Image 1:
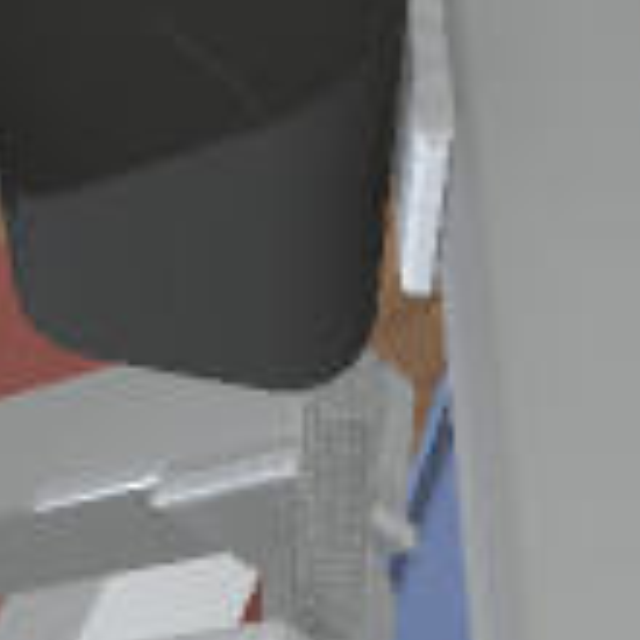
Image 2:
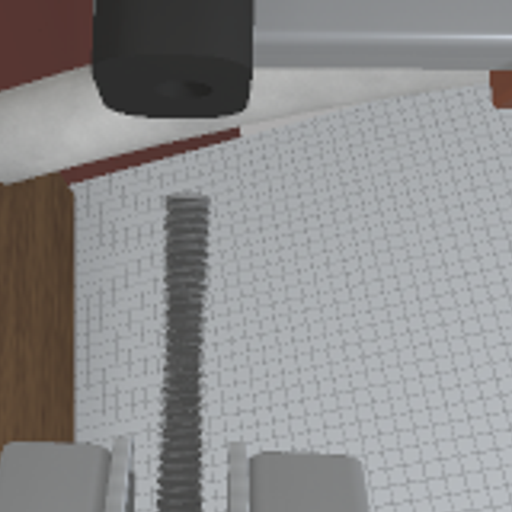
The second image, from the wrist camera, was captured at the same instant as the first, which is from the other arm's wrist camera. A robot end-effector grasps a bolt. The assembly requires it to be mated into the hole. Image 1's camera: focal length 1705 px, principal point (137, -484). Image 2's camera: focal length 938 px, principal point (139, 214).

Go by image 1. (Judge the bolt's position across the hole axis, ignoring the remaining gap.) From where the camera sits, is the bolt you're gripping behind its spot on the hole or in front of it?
In front
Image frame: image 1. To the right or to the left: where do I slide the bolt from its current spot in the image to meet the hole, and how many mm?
To the left, 10.9 mm
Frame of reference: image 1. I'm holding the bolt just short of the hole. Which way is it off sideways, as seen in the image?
Right.
